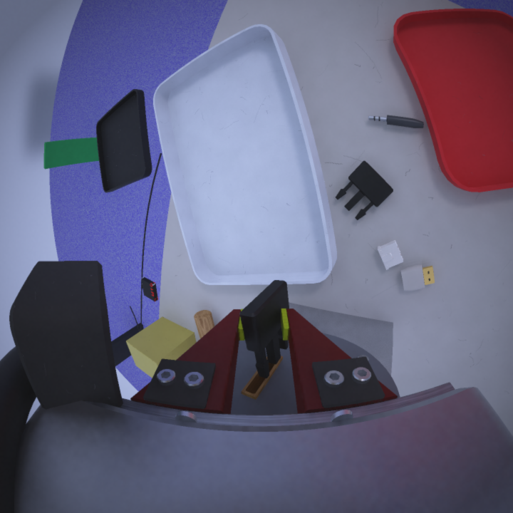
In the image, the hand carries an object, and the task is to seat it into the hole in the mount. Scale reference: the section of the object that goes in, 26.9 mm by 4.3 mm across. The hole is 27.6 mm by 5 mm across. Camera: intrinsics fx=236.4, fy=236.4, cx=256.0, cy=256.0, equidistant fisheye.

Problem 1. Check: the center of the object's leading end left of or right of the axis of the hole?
Right
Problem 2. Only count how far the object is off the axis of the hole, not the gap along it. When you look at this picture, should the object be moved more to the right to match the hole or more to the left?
left
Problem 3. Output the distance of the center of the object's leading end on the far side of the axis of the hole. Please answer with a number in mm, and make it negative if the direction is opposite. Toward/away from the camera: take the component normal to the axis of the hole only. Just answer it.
2
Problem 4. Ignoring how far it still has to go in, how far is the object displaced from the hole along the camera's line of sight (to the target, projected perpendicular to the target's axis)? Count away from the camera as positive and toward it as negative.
+2 mm
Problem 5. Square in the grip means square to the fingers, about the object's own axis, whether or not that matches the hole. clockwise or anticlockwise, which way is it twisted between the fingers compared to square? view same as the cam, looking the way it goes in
clockwise
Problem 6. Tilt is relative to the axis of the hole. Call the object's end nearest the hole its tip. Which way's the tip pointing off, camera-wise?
Toward the camera.
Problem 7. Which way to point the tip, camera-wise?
Away from the camera.
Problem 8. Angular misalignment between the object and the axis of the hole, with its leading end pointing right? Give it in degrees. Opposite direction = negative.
5.9
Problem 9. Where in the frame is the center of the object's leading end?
[274, 360]
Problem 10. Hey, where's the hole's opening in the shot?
[263, 373]
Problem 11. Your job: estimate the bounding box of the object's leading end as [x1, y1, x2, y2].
[258, 345, 288, 378]
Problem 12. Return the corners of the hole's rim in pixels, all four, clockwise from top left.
[271, 354], [279, 357], [254, 394], [244, 390]
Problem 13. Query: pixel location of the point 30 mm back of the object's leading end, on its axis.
[267, 308]
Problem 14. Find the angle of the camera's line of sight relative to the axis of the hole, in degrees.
41.3 degrees
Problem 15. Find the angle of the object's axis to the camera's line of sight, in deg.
47.5 degrees
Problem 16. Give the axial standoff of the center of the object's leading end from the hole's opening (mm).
7 mm
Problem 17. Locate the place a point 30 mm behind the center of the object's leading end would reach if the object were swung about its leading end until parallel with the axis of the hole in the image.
[274, 309]
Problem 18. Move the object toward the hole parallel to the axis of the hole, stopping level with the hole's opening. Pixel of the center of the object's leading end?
[274, 369]
